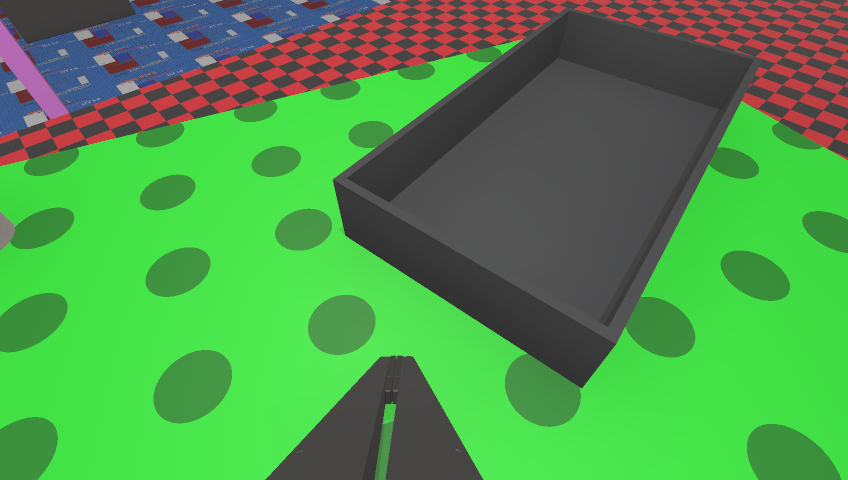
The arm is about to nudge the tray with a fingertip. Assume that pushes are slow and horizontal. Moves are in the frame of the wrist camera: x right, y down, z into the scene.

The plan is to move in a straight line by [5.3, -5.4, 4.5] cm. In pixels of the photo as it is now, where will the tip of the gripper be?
[514, 220]

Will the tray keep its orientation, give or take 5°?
Yes

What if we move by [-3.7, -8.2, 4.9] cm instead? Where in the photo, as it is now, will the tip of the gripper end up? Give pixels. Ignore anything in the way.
[328, 162]

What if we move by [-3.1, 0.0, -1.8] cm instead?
[297, 376]

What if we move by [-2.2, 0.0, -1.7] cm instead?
[325, 376]
